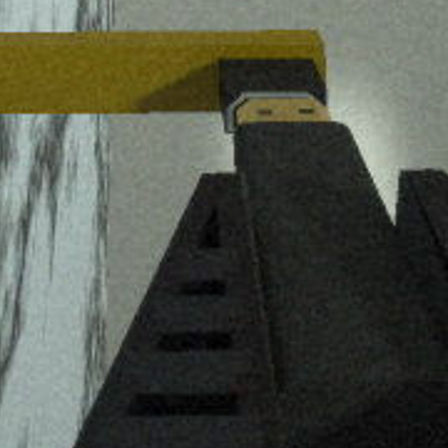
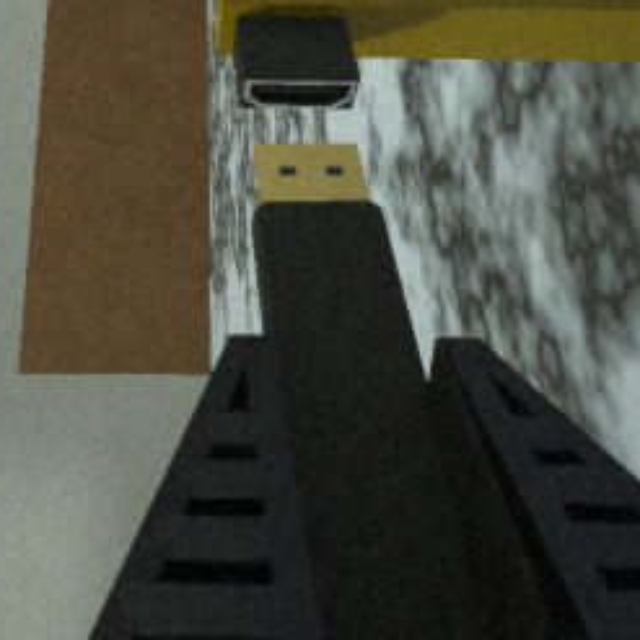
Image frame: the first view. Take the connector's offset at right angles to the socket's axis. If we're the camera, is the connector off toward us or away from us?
toward us
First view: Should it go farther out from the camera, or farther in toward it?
Farther out from the camera, 3.3 mm.
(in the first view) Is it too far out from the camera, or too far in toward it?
Too far in toward the camera, 3.3 mm.
